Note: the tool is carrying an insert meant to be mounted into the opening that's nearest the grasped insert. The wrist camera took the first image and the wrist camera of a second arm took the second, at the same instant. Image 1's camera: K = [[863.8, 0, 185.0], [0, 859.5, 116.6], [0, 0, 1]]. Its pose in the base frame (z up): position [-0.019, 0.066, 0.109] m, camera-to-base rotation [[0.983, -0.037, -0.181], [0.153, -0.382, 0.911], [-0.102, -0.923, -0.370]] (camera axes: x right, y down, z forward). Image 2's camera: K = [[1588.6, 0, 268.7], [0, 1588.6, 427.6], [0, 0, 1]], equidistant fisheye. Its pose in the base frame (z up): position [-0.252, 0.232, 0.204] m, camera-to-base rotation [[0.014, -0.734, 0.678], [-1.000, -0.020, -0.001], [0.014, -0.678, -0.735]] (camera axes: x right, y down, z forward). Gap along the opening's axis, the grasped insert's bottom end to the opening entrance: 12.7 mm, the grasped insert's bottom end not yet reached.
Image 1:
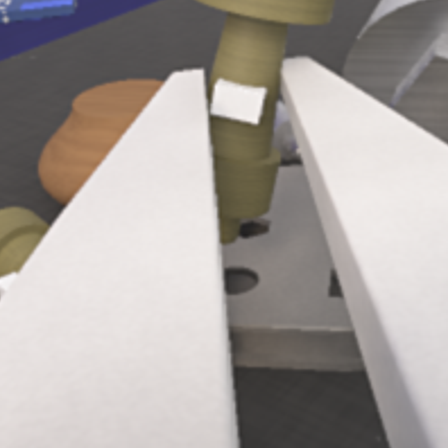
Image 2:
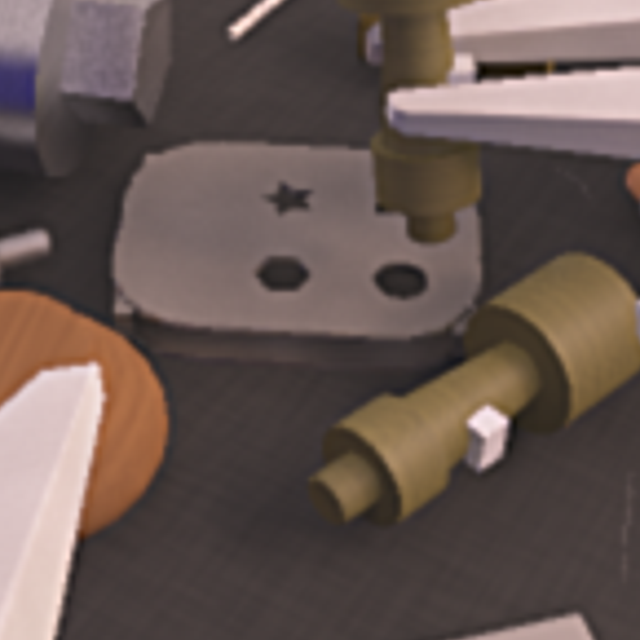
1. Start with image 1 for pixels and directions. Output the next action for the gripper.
Swing the insert's top 16° left and 5° to the near side, pivoting on its lower end. Move the insert 3 mm right and 4 mm to the far side. Then push it straight in.
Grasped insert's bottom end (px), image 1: (214, 234)
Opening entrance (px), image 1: (233, 280)
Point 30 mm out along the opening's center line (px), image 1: (220, 140)
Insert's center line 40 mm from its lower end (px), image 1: (256, 26)
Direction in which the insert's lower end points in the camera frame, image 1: [-0.17, 0.94, 0.28]
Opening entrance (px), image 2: (401, 280)
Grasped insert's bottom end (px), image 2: (431, 234)
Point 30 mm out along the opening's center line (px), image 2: (413, 145)
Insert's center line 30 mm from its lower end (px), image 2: (418, 70)
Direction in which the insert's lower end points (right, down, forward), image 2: [0.11, 0.84, 0.53]
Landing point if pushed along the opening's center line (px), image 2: (425, 289)
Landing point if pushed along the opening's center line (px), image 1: (220, 292)
